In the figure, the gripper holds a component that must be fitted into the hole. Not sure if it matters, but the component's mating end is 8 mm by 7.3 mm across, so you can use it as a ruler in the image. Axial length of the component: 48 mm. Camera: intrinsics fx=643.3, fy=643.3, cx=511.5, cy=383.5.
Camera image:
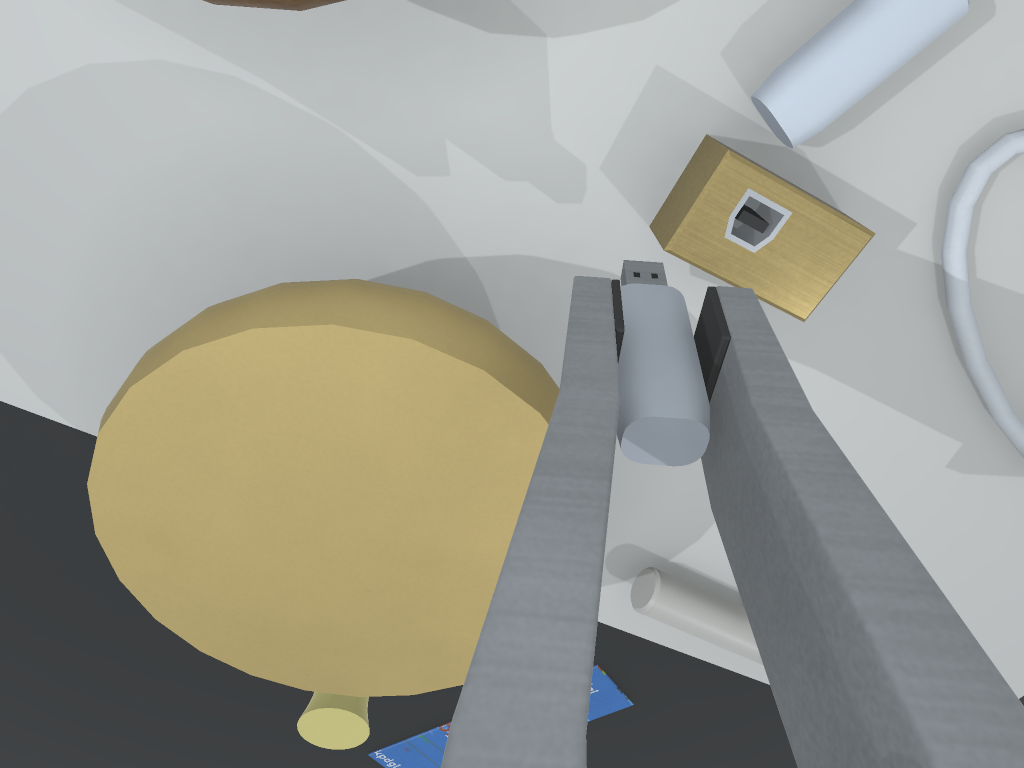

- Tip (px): (640, 276)
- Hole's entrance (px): (754, 223)
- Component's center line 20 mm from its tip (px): (648, 333)
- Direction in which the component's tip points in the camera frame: [0.07, -0.66, 0.75]
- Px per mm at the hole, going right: 5.0
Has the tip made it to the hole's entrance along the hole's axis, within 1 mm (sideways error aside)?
Yes
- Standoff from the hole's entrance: 0.9 mm
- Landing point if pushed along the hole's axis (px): (639, 274)
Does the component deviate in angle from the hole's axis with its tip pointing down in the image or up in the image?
Up
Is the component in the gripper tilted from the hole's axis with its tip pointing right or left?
Right
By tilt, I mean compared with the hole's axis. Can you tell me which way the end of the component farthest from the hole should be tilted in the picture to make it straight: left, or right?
Right
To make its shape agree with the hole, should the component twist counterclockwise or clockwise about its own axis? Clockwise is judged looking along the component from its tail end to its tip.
Clockwise
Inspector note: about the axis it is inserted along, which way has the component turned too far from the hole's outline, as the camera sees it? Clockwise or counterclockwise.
counterclockwise
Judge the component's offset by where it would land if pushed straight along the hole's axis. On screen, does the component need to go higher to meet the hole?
Yes
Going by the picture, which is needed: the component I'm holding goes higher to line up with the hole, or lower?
higher
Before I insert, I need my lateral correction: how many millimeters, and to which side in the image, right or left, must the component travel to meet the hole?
22.0 mm, right
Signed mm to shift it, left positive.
-22.0 mm
